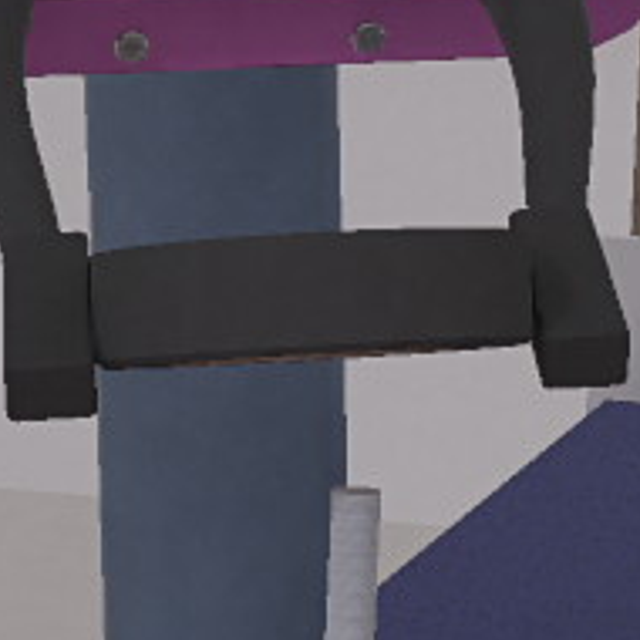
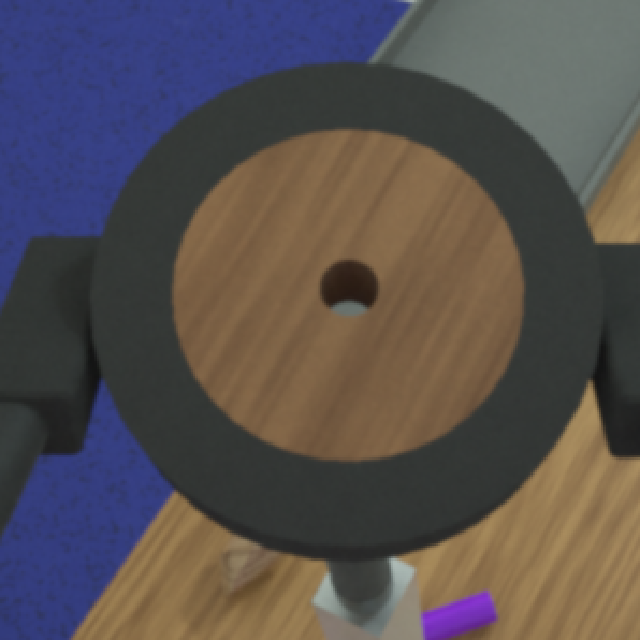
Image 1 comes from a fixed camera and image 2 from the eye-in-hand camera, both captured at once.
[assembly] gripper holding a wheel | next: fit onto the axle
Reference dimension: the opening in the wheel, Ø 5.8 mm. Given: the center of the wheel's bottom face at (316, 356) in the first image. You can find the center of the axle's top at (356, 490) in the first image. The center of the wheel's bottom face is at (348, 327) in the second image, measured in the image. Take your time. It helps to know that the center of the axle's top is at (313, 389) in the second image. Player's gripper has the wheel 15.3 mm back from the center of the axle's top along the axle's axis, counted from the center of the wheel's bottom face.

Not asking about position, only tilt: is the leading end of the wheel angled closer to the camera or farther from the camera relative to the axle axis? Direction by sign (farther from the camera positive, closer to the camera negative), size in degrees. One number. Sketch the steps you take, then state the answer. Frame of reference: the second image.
If it were straight, the wheel would be seen about 28° from end-on
It's seen about 18° from end-on
Its top leans 28 - 18 = 10° closer to the camera, so its leading end points farther from the camera
Answer: 10
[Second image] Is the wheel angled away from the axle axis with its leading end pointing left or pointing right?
Left
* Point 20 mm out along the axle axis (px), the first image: (364, 316)
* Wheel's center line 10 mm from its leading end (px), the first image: (311, 269)
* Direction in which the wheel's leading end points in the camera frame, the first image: [0.06, 0.99, -0.09]
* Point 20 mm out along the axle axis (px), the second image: (293, 310)
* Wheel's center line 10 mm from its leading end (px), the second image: (349, 296)
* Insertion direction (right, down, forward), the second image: [0.05, 0.47, 0.88]
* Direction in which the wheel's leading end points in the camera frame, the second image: [-0.04, 0.32, 0.95]
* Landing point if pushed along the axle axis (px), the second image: (359, 386)
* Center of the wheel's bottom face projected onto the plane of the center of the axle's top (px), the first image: (310, 490)
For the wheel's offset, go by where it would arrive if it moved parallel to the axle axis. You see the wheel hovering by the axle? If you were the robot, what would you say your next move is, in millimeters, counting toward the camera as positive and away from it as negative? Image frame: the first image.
-0.8 mm
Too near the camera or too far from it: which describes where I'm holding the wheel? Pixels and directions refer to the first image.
Too near the camera.
